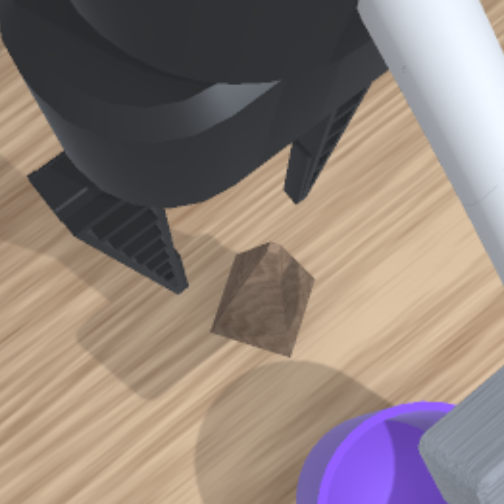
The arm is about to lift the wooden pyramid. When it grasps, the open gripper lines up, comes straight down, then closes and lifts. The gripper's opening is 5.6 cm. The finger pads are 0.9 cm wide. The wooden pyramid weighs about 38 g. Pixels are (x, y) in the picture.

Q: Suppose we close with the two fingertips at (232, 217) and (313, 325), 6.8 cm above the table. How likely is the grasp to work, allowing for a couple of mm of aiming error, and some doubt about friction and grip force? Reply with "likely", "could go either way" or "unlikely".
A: likely
